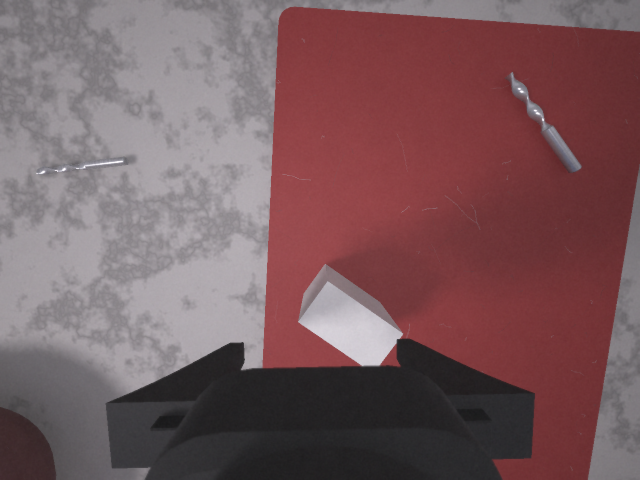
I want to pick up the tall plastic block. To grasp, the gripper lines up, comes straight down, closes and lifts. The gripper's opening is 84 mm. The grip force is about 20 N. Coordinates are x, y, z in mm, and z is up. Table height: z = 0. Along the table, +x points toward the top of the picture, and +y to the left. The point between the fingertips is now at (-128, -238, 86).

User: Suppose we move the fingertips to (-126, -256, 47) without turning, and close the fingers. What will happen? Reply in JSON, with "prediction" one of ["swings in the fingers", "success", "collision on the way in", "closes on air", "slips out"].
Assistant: {"prediction": "success"}

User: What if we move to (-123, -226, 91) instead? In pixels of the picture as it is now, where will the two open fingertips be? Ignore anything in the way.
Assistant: (220, 347) and (378, 344)

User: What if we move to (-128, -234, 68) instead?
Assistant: (246, 337) and (380, 334)

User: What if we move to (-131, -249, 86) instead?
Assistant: (265, 357) and (416, 353)

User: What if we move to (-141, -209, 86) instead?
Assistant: (192, 374) and (343, 371)
